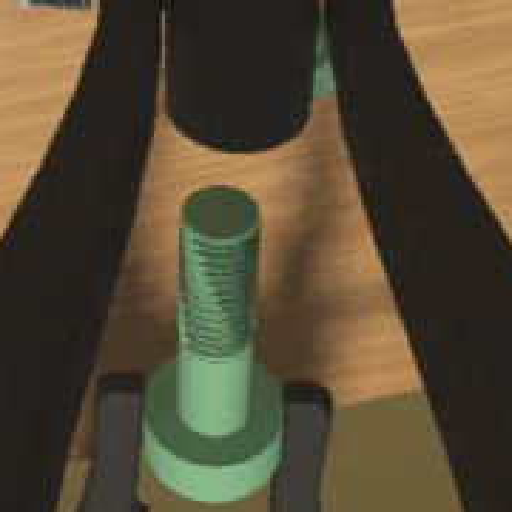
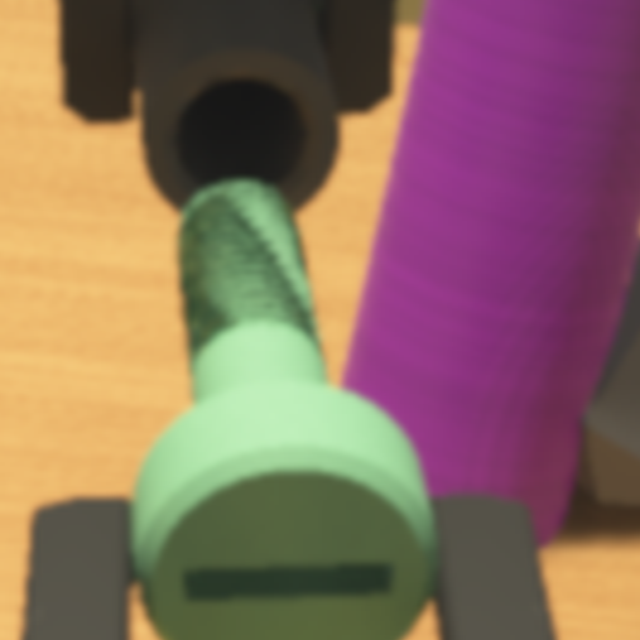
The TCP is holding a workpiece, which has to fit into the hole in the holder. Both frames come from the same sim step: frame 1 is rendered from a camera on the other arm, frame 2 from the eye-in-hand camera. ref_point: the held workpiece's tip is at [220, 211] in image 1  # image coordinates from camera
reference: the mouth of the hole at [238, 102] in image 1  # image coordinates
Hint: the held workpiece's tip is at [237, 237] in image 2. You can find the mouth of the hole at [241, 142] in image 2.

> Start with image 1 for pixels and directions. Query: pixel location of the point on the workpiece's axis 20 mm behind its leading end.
[216, 323]

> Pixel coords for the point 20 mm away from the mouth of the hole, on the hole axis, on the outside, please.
[232, 226]

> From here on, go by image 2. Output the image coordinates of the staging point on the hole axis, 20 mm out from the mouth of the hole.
[260, 258]

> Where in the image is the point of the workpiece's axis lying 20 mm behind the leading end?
[257, 372]

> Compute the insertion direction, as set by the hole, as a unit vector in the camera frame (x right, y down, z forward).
[-0.03, -0.54, 0.84]

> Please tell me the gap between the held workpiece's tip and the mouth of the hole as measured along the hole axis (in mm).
17 mm

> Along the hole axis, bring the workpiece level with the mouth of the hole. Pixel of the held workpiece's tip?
[222, 139]

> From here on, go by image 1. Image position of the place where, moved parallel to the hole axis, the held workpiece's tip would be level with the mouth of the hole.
[224, 104]

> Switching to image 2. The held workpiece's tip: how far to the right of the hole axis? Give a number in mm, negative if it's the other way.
-1

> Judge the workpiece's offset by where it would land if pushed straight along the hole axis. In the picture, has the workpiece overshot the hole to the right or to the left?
It has overshot to the left.
